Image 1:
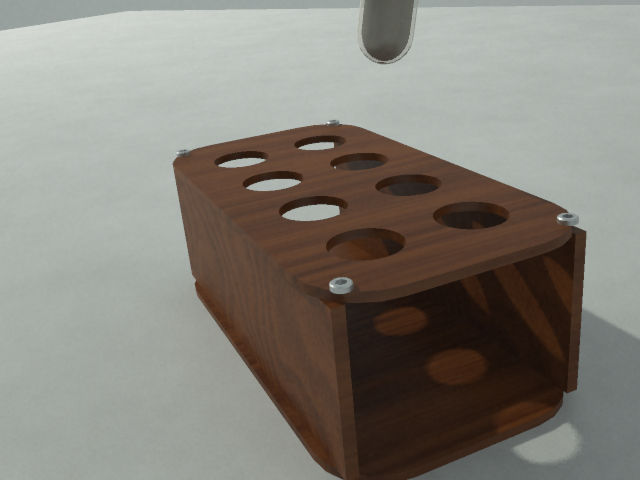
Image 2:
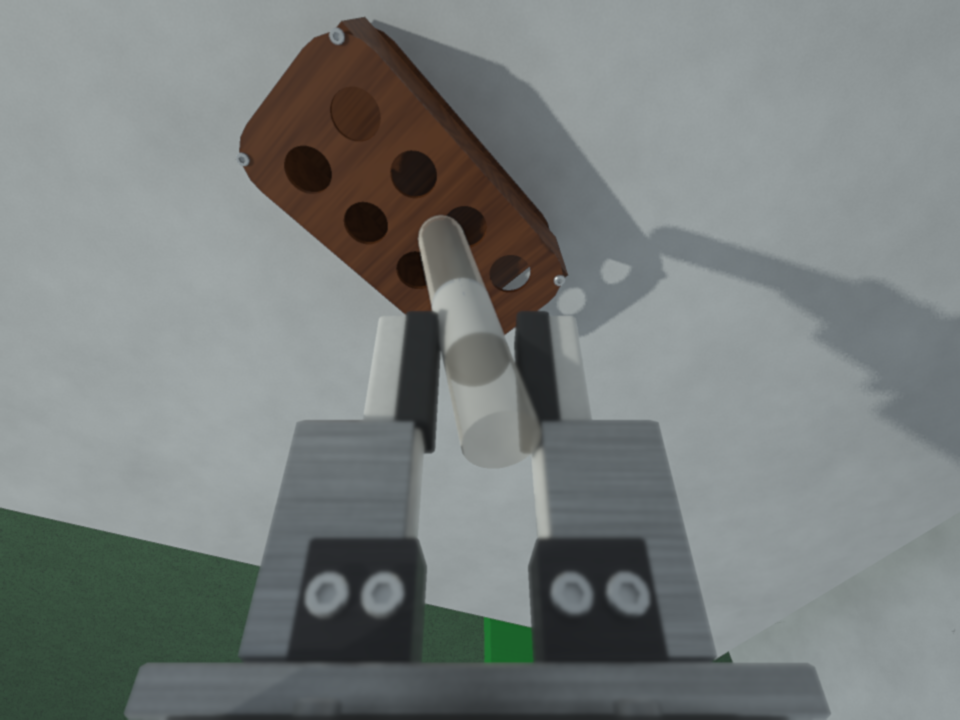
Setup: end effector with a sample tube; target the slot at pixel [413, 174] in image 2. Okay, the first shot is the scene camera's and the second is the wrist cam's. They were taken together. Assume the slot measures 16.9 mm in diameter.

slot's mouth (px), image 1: [359, 161]
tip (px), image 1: [382, 63]
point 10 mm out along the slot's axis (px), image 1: [356, 127]
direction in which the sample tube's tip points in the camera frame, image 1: [-0.08, 0.89, 0.45]
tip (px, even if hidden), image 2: [438, 230]
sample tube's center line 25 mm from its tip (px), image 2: [449, 264]
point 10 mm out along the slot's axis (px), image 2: [410, 183]
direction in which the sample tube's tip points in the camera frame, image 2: [-0.18, -0.59, 0.78]
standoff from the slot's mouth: 29.0 mm
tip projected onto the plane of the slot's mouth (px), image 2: [443, 200]
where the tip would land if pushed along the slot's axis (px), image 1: [387, 171]

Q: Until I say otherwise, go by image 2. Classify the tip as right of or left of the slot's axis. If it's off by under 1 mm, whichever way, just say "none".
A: right

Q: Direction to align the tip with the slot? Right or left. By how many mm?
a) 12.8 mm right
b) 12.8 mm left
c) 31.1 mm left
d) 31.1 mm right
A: b

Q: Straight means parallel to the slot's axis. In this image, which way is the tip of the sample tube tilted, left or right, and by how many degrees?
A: Left, 10 degrees

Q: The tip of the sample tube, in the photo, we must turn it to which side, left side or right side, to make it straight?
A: right

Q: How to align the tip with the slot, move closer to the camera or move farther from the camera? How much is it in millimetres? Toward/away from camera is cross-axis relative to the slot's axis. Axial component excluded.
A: 5.7 mm closer

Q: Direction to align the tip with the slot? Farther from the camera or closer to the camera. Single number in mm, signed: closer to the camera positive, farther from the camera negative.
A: +5.7

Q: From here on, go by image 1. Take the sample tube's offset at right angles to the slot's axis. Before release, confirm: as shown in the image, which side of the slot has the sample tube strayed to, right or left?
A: Right

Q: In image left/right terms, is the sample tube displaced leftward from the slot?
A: No
